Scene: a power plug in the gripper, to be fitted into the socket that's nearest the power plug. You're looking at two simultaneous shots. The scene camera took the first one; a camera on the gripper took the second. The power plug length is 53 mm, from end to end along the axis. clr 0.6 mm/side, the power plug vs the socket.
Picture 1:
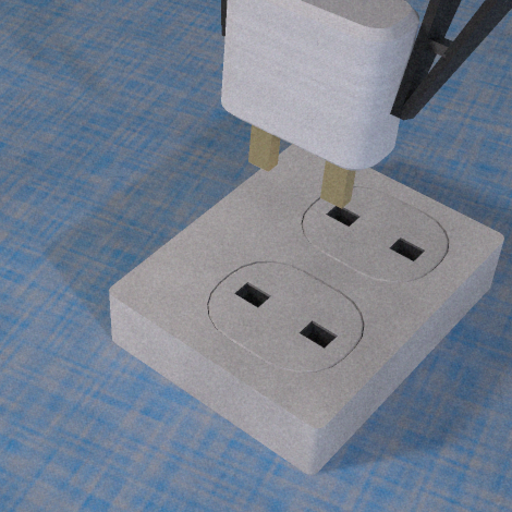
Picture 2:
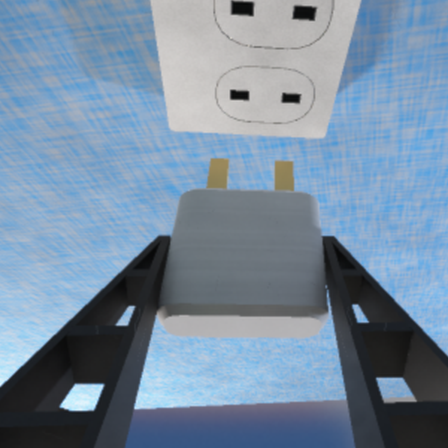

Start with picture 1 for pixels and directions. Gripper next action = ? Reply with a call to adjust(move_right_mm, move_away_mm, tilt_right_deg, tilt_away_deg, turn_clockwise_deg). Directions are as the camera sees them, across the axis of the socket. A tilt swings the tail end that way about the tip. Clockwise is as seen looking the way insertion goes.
adjust(0.0, -8.3, -1, -2, 1)
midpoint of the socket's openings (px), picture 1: [285, 314]
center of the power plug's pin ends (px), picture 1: [298, 182]
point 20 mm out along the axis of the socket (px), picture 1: [290, 261]
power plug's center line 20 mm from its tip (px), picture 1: [306, 116]
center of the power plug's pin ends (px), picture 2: [252, 162]
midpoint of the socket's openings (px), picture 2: [265, 96]
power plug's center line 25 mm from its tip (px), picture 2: [248, 226]
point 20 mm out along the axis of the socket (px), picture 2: [264, 132]
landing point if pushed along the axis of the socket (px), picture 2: [255, 84]
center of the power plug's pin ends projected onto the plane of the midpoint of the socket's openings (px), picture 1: [287, 292]
